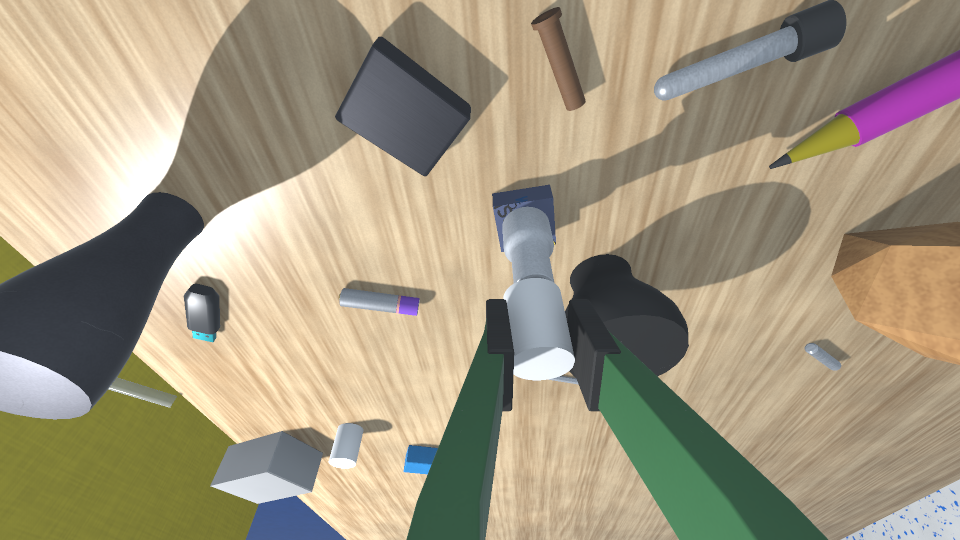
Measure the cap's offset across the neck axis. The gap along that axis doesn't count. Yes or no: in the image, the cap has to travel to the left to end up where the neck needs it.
No

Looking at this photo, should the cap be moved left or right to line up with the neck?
It should be moved right.

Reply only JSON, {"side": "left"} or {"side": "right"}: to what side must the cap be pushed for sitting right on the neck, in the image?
{"side": "right"}

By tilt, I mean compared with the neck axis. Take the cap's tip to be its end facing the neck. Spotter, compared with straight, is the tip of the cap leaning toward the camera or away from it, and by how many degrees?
Toward the camera, 4°

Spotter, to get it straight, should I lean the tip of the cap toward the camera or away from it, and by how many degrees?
Away from the camera, 4°

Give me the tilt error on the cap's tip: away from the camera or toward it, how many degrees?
Toward the camera, 4°
